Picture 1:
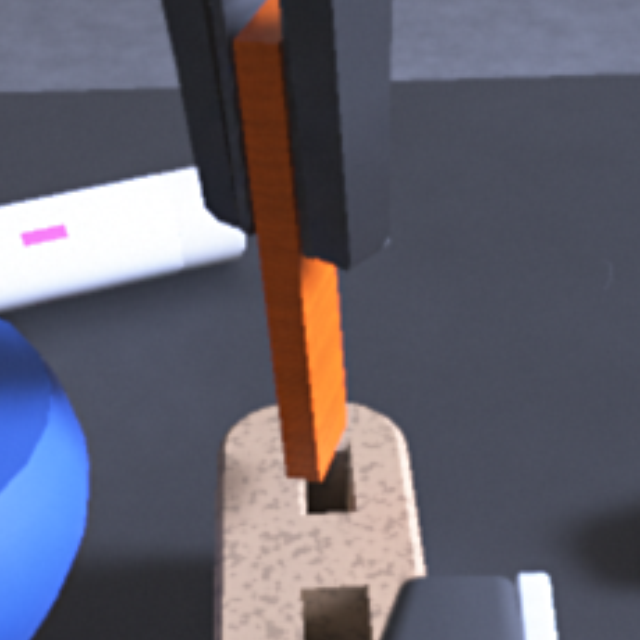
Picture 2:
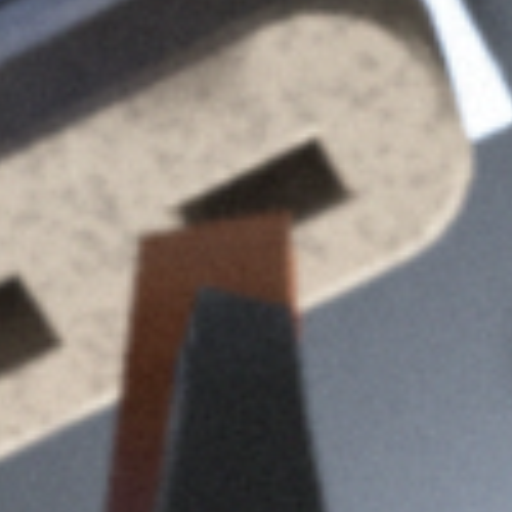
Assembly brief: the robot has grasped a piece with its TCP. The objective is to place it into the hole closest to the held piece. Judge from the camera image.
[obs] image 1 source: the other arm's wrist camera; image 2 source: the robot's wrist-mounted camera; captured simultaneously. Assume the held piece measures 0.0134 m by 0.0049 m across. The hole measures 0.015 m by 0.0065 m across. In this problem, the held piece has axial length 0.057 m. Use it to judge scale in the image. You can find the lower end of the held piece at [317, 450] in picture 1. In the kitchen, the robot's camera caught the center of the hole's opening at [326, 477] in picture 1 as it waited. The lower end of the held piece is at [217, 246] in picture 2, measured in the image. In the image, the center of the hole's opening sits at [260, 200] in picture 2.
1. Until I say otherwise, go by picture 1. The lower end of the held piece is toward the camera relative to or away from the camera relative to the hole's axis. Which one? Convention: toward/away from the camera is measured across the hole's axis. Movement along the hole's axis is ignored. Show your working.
Picture 1: tip at [317, 450], hole at [326, 477]
Picture 2: tip at [217, 246], hole at [260, 200]
Let g be the gap along the axis, d the offset away from picture 1's camera, and s the offset to the right in picture 1
s ≈ -1.1 mm
In picture 1 it looks 3.8 mm out along the axis: 0.79 g + 0.61 d = 3.8
In picture 2 it looks -4.0 mm across the axis (right is positive): 0.91 d + 0.42 s = -4.0
Solving: g = 7.8 mm, d = -3.9 mm
Answer: Toward

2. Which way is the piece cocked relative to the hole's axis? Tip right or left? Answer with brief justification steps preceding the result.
Tip at [317, 450]
50 mm back along its center line: [281, 82]
If it were straight, that would be at [298, 81]
The difference has a component of 16.7 px left
At about 9.04 px/mm, that's 16.7 / 9.04 = 1.8 mm
Its tail end leans asin(1.8 / 50) = 2° that way, so its tip points right
Answer: Right

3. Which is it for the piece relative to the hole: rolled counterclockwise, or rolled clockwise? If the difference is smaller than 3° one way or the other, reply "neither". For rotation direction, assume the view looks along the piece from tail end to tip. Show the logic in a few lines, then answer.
Across its tip, its midline runs from [300, 448] to [334, 452]
Matched to the hole, that would run from [299, 451] to [334, 448]
So it's rolled about 19° clockwise
Answer: Clockwise

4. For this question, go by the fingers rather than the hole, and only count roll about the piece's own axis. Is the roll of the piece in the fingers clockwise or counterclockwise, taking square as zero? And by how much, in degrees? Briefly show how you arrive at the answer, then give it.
Across its tip, its midline runs from [300, 448] to [334, 452]
Square in the fingers, that would run from [304, 444] to [330, 456]
So it's rolled about 24° counterclockwise
Answer: Counterclockwise, 24°
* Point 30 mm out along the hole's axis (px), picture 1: [317, 290]
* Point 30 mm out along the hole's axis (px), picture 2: [268, 358]
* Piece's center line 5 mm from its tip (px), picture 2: [216, 270]
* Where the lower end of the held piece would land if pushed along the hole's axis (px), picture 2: [217, 209]
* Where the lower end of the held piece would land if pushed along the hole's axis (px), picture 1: [319, 495]

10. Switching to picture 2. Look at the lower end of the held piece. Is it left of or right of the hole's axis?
Left

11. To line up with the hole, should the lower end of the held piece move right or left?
Right
